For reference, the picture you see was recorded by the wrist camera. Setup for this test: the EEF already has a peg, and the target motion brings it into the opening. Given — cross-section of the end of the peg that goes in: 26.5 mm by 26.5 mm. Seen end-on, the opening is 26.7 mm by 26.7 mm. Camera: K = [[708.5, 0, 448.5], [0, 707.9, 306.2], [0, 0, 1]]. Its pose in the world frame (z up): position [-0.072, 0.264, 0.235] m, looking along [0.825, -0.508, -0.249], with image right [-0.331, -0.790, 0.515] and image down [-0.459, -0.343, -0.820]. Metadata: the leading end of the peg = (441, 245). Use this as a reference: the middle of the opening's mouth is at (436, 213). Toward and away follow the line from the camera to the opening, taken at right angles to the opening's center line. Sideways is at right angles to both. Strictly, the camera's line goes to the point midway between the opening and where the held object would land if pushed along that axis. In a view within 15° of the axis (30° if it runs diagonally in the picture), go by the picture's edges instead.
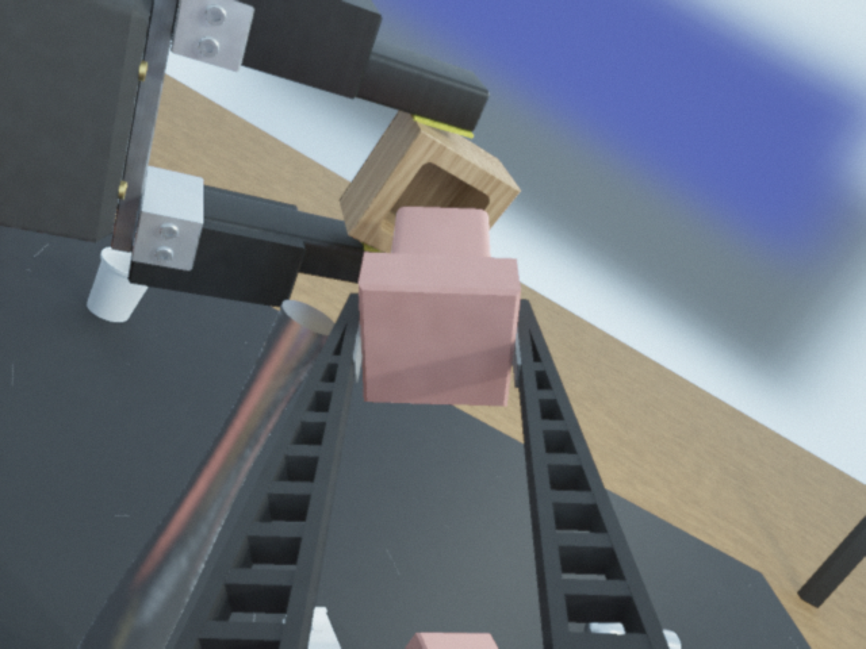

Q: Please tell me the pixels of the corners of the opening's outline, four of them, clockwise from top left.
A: (426, 158), (493, 198), (444, 262), (377, 228)

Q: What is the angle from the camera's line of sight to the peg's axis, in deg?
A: 32

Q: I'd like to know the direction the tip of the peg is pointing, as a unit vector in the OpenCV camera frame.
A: [0.01, -0.60, 0.80]

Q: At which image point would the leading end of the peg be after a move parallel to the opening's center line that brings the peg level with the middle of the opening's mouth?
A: (430, 221)

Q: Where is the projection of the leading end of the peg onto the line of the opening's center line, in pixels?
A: (447, 236)

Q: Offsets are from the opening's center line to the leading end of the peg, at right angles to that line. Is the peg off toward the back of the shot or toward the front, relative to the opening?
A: Toward the back

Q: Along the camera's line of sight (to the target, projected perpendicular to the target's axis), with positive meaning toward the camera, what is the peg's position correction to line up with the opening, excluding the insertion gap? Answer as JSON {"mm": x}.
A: {"mm": 2}

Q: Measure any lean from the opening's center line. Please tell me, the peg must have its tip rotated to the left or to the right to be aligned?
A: To the left.

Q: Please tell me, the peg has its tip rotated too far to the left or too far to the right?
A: Too far to the right.

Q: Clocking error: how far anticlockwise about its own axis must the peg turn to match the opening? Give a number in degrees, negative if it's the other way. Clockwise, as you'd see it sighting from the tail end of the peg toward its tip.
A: -35

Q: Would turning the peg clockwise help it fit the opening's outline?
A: Yes.

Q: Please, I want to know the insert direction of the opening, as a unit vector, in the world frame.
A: [0.99, 0.00, 0.16]

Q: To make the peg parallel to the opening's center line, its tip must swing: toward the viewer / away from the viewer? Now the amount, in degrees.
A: 6° toward

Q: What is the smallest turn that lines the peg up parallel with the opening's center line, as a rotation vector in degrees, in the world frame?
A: [-2, 8, 12]

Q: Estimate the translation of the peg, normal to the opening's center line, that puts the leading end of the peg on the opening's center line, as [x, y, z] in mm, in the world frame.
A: [-0.5, 0.0, 3.2]

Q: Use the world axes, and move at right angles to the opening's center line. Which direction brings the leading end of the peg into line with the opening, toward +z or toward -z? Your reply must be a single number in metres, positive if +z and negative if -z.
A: +0.003
